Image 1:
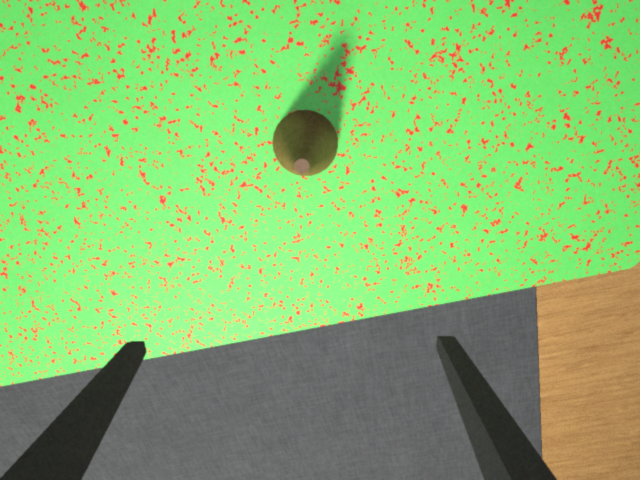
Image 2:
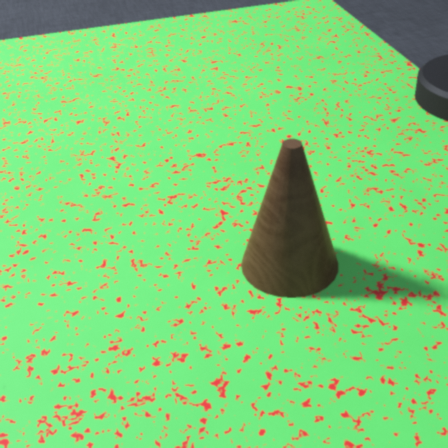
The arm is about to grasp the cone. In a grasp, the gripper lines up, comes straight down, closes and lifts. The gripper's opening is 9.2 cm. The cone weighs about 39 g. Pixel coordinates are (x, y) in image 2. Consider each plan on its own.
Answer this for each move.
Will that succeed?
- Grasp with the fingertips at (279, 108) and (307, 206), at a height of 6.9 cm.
Yes.
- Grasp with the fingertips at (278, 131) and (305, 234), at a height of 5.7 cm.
Yes.
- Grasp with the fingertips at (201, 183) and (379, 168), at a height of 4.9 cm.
No.
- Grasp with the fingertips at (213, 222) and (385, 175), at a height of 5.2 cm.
No.
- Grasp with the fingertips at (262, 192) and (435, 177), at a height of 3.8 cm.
No.
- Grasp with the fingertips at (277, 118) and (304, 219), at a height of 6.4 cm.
Yes.
